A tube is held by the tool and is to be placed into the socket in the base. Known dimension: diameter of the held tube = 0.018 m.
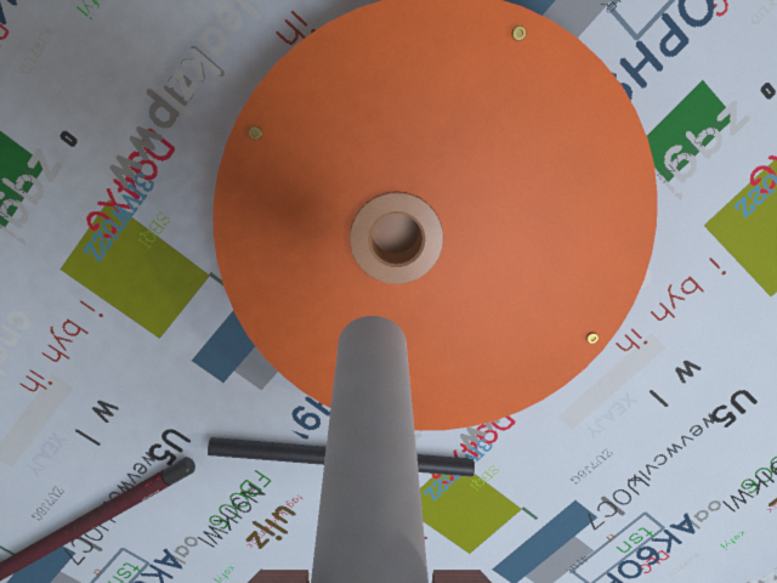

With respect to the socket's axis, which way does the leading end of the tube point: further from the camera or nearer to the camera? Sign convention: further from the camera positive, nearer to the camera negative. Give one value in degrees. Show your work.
If it were straight, the tube would be seen about 25° from end-on
It's seen about 33° from end-on
Its back end leans 33 - 25 = 8° further from the camera, so its leading end points nearer to the camera
=> -8

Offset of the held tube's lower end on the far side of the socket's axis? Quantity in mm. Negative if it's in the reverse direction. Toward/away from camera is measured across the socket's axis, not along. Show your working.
Leading end at (372, 345), socket at (396, 239)
Gap along the axis ≈ 65.8 mm
Pushed straight in, it lands at (374, 270)
Its miss has a component of 30.3 px further from the camera
Scale that way ≈ 2.59 px/mm
Offset = 30.3 / 2.59 = 11.7 mm
=> +11.7
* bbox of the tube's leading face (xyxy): [338, 315, 406, 373]
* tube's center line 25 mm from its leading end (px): (371, 406)
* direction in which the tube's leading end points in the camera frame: [-0.03, -0.47, 0.88]
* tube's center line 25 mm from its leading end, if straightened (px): (370, 394)
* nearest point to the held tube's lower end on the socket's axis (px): (404, 302)
